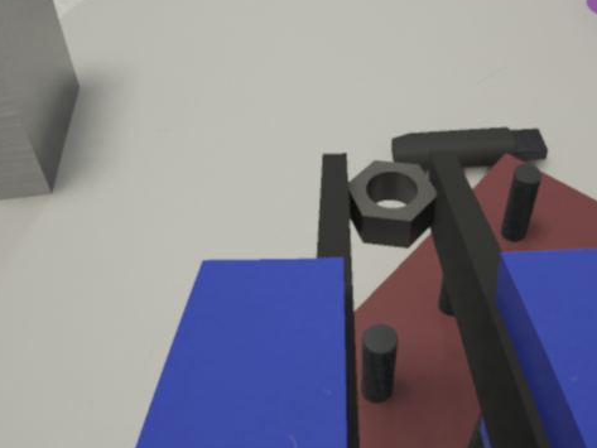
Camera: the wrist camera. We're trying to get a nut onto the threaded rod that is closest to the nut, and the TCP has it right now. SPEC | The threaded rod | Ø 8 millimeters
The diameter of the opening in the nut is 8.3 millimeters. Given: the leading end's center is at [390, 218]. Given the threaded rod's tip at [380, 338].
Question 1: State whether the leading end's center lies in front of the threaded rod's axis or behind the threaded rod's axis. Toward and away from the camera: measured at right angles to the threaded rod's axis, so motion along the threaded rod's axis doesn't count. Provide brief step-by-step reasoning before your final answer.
Leading end at [390, 218], threaded rod at [380, 338]
Gap along the axis ≈ 40.8 mm
Pushed straight on, it lands at [382, 345]
Its miss has a component of 6.8 px toward the viewer
Scale that way ≈ 3.96 px/mm
Offset = 6.8 / 3.96 = 1.7 mm
Final answer: in front

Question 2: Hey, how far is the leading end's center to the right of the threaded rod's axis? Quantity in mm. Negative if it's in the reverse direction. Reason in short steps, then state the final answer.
Leading end at [390, 218], threaded rod at [380, 338]
Gap along the axis ≈ 40.8 mm
Pushed straight on, it lands at [382, 345]
Its miss has a component of 3.0 px to the right
Scale that way ≈ 4.67 px/mm
Offset = 3.0 / 4.67 = 0.6 mm
Final answer: 0.6
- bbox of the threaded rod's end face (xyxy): [362, 323, 397, 353]
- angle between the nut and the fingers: 68°
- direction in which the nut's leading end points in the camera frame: [0.03, 0.71, 0.70]
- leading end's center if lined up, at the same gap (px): [387, 210]
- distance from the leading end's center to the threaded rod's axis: 1.8 mm
